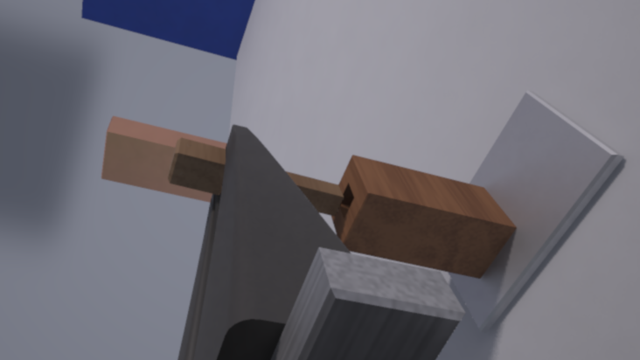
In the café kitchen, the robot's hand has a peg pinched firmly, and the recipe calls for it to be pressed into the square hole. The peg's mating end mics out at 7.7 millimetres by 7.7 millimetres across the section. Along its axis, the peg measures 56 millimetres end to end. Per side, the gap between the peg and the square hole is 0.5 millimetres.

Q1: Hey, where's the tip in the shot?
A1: [337, 200]

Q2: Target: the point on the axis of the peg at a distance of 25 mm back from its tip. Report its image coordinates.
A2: [266, 182]

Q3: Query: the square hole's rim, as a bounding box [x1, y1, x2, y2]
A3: [338, 182, 354, 219]

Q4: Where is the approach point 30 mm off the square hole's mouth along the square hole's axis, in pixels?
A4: [258, 180]

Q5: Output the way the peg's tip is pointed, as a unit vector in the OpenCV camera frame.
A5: [0.95, 0.25, 0.18]

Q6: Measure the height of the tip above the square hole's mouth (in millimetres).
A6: 2.2

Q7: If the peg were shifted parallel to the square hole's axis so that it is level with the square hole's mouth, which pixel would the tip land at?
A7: [344, 202]

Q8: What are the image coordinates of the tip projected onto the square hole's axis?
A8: [340, 199]

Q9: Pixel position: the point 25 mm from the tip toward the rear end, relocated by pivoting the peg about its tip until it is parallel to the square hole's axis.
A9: [265, 184]

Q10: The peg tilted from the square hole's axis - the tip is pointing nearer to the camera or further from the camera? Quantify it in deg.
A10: 1 deg further

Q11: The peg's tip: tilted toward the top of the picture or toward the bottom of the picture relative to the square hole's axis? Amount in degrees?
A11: 1 deg down

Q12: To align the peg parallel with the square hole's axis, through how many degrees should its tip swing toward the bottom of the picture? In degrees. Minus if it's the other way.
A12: -1

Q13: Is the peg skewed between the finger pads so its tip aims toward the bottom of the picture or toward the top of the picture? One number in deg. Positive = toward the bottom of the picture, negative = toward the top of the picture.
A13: 2

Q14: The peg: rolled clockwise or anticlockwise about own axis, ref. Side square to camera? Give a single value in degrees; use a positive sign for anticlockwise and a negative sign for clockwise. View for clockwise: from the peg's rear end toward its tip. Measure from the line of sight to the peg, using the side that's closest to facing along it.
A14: -28

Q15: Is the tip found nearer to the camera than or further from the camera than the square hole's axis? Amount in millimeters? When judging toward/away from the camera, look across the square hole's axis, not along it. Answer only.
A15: 1.4 mm further
